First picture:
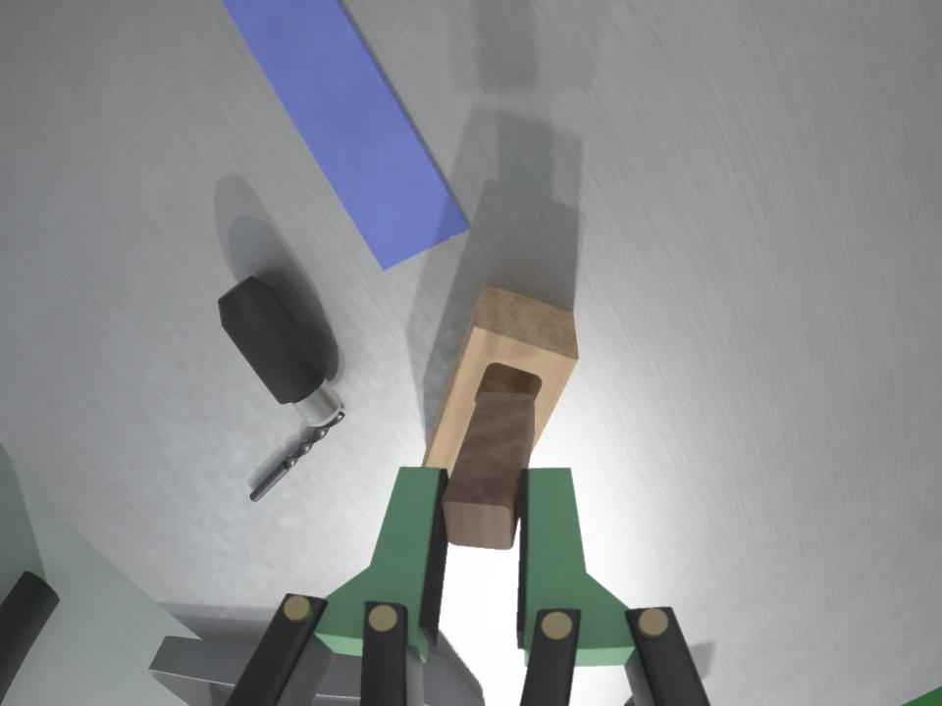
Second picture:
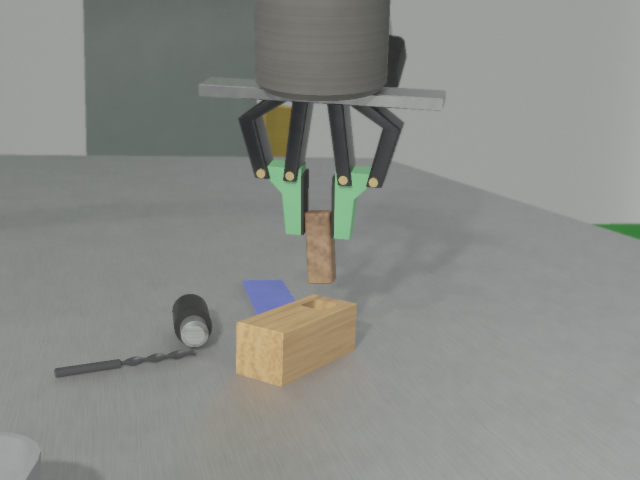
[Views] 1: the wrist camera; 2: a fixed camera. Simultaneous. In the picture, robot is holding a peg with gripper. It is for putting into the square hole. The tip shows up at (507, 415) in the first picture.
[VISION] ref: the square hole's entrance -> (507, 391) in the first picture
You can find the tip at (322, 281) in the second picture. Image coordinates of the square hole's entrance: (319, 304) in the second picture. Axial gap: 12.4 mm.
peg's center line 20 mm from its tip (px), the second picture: (320, 243)
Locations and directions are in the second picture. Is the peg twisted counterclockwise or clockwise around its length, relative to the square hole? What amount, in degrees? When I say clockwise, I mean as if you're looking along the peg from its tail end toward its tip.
counterclockwise, 21 deg
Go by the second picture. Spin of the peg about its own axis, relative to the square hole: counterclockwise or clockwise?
counterclockwise
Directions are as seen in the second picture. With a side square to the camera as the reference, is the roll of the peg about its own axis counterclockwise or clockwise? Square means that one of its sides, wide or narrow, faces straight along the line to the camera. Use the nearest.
clockwise
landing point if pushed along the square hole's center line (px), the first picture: (510, 386)
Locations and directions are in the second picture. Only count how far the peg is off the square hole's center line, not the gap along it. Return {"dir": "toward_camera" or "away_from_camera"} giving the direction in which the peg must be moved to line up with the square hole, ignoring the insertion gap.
{"dir": "toward_camera"}
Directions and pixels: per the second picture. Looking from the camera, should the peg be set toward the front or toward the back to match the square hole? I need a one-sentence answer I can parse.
It should be set toward the front.
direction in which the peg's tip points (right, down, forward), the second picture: [0.04, 0.99, 0.15]
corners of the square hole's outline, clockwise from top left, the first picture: (489, 359), (545, 377), (525, 421), (471, 405)
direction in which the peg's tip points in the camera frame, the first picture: [0.20, -0.47, 0.86]
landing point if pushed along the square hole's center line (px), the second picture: (321, 304)
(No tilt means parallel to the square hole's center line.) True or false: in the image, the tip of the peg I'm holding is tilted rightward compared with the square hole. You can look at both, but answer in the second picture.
True
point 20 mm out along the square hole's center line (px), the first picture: (502, 440)
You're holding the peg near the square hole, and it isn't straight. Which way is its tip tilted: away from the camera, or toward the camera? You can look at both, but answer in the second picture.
toward
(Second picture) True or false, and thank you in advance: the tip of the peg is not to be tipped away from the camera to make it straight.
False
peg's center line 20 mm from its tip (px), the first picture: (493, 468)
